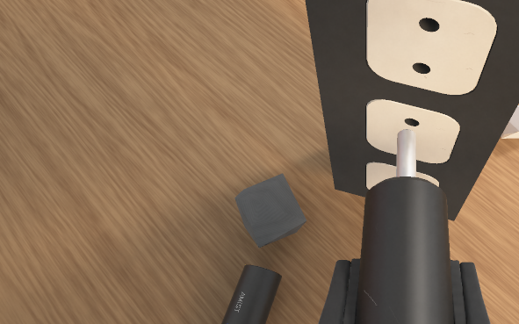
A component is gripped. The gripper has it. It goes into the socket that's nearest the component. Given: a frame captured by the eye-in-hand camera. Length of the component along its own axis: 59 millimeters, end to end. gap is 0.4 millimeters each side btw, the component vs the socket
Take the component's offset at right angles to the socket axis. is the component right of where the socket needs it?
yes
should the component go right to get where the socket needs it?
no
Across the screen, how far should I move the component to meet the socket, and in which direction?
2.4 mm to the left
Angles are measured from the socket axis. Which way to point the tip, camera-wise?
Toward the camera.
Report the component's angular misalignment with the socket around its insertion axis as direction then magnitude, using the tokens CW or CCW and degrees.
CCW 5.1
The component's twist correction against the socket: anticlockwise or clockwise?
The twist correction is clockwise.
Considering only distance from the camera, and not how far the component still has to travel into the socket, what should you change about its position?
Move it closer to the camera
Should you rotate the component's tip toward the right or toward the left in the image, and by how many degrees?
Toward the right, 11.6°
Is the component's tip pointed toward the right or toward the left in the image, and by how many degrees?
Toward the left, 11.6°
